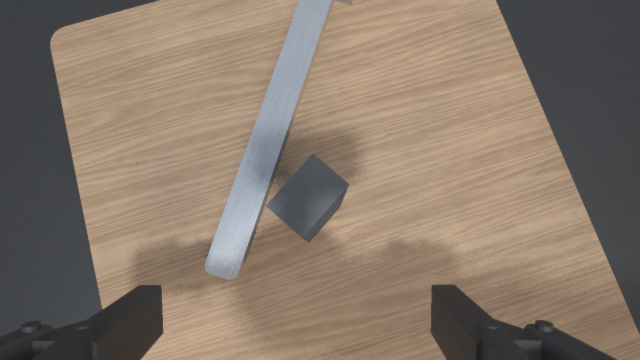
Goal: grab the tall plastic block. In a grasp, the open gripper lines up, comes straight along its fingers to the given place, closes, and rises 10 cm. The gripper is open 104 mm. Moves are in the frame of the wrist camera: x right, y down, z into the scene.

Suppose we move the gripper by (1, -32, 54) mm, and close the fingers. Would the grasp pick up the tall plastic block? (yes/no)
yes

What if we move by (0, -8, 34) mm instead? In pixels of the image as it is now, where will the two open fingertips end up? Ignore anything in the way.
(191, 268) and (410, 267)

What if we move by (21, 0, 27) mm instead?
(231, 290) and (459, 289)
